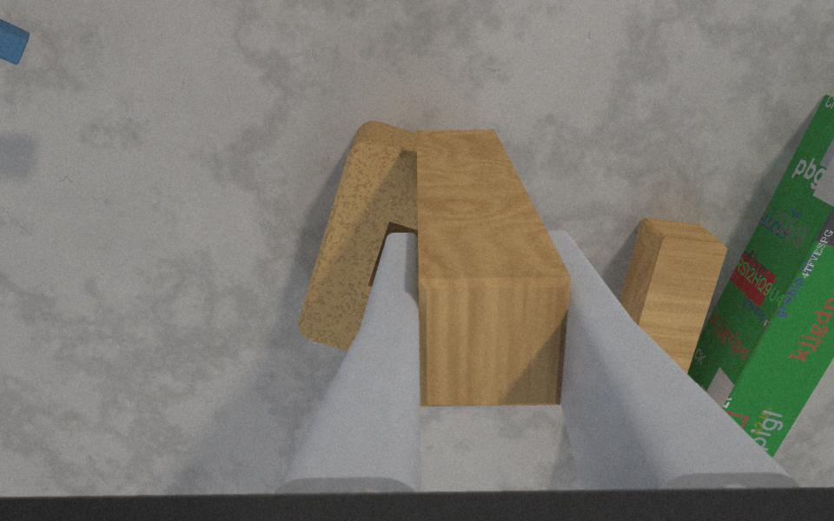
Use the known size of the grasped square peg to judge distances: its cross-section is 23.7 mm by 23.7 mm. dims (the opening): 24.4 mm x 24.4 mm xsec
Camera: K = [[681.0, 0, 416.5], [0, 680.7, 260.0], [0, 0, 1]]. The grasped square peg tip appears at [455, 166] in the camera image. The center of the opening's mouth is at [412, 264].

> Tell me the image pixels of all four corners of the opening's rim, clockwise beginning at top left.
[389, 221], [459, 243], [435, 305], [367, 285]
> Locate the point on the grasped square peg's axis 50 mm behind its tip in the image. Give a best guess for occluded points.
[465, 218]
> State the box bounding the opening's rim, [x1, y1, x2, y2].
[367, 221, 459, 305]
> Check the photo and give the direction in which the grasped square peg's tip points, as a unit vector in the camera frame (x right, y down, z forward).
[0.00, -0.39, 0.92]
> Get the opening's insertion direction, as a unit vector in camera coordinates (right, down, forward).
[0.00, -0.38, 0.93]
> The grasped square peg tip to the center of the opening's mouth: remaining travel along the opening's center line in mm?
2.8 mm
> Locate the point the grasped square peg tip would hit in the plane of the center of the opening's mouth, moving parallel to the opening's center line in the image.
[454, 164]
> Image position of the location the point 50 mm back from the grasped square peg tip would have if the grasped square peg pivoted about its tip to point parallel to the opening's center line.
[466, 217]
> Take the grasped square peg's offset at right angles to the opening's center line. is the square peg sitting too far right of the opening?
yes
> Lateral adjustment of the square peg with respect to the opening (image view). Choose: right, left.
Left
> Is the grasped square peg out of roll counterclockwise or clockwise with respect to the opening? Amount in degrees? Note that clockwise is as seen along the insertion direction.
counterclockwise, 19°
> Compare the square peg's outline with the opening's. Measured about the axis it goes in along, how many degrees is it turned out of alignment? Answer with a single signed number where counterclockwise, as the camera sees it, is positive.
+19 degrees
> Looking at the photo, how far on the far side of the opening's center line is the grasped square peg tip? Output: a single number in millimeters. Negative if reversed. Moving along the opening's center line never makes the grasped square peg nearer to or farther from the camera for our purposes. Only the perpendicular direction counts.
-33.3
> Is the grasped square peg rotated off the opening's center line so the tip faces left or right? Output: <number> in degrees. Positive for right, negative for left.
0
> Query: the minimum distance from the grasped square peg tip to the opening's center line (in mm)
37.0 mm
